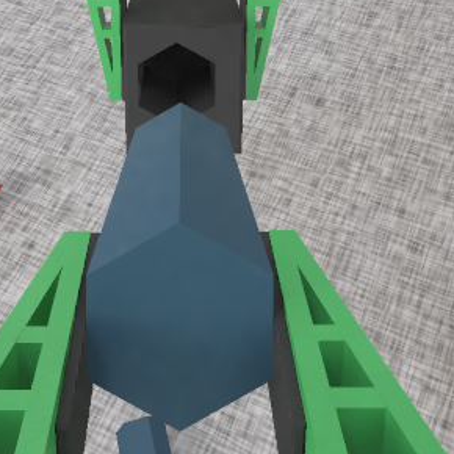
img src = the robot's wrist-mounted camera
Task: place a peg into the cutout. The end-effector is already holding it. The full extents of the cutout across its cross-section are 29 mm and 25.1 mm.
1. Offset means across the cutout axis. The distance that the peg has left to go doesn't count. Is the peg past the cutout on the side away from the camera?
No
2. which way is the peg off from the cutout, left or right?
right
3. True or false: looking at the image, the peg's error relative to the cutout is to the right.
True
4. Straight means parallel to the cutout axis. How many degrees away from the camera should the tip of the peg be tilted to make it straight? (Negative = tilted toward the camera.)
-12°
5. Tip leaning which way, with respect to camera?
Away from the camera.
